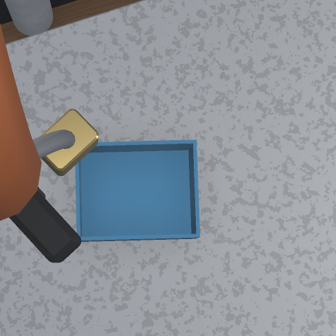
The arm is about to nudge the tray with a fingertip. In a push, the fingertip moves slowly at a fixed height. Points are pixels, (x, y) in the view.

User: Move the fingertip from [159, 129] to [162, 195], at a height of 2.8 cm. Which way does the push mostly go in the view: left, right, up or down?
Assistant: down

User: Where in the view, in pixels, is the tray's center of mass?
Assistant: [136, 192]

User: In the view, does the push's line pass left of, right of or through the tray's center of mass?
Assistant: Right of it

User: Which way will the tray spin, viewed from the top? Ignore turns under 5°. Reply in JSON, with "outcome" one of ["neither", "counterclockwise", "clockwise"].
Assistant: {"outcome": "clockwise"}
